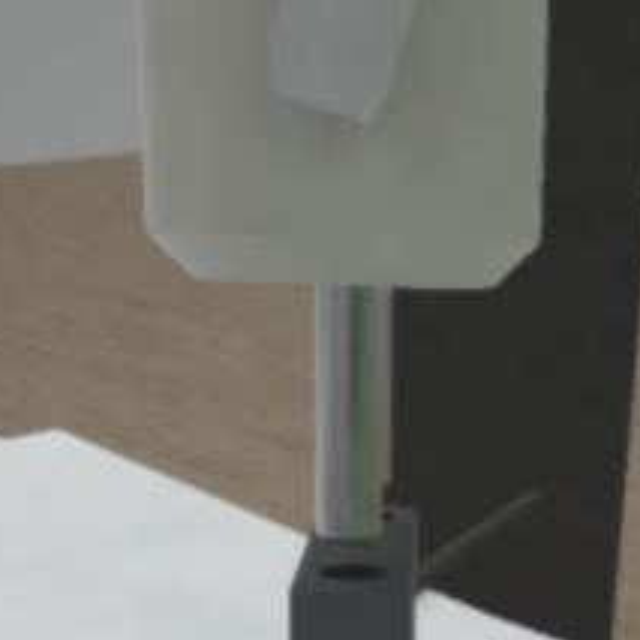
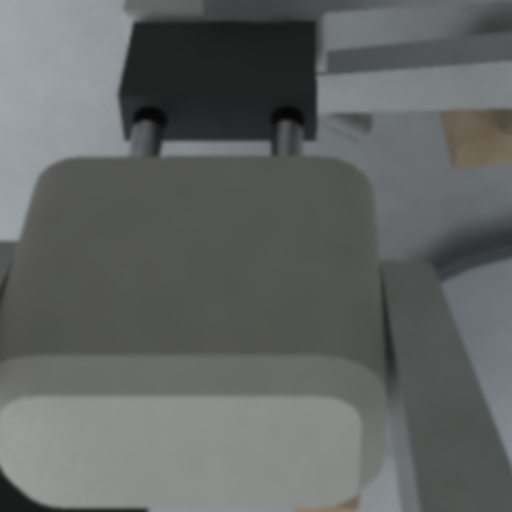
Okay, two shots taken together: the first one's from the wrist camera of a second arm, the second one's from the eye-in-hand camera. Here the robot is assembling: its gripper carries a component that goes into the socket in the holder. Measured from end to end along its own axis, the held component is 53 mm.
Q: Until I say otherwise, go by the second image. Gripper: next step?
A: It's lined up and straight, so guide it straight in.
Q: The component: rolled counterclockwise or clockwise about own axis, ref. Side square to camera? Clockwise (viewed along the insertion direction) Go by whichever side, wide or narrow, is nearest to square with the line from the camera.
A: counterclockwise
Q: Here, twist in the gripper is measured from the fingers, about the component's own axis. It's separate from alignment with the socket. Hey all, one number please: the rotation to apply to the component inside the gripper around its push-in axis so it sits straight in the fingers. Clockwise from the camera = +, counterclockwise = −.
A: 4.2°
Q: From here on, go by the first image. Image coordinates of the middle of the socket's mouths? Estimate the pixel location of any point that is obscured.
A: (359, 541)
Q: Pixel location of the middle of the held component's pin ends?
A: (356, 511)
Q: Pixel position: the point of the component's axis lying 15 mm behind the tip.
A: (356, 305)
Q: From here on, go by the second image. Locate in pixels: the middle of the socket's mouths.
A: (218, 119)
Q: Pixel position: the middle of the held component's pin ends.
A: (217, 131)
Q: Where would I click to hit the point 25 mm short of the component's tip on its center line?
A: (204, 259)
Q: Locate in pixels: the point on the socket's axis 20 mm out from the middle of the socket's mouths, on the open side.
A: (208, 217)
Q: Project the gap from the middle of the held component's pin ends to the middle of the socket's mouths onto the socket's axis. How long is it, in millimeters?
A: 2 mm
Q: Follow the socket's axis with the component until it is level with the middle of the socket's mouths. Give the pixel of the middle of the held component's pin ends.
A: (218, 121)
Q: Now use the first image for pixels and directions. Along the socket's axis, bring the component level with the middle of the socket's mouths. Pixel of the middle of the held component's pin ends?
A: (356, 541)
